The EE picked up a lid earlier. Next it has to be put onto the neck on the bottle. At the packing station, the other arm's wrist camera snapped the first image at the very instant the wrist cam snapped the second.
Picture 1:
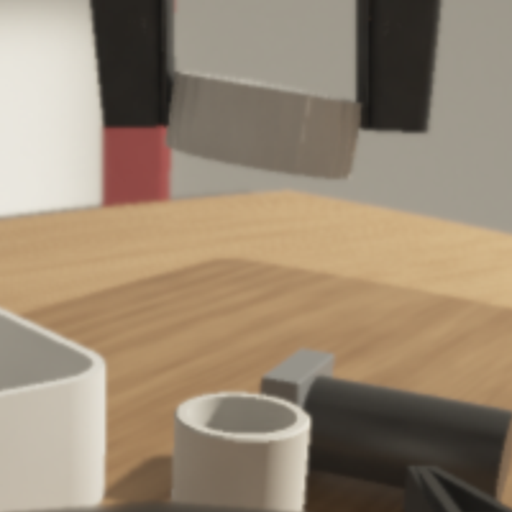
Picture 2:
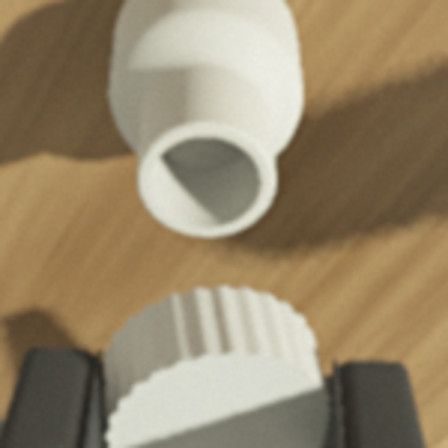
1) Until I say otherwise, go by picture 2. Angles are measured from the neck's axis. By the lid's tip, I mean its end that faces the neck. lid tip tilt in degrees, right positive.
-7
